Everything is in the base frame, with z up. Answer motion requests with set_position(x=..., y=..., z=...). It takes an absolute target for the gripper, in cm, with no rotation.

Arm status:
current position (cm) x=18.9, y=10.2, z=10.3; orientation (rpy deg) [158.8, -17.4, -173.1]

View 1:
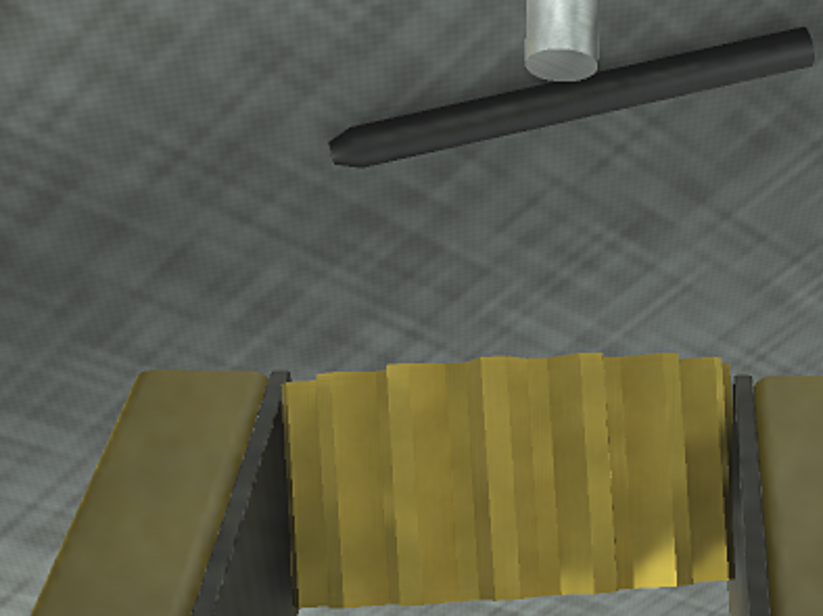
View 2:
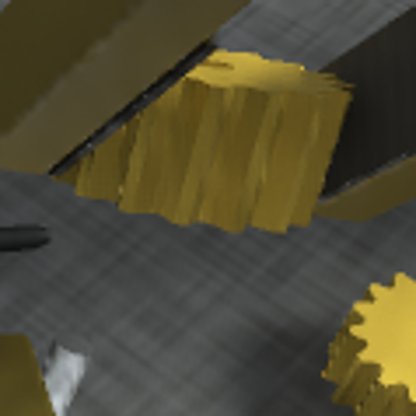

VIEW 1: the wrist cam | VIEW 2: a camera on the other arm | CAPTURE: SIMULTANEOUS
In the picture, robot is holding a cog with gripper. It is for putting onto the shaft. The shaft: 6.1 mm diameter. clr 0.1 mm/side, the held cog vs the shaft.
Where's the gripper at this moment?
x=18.9, y=10.2, z=10.3
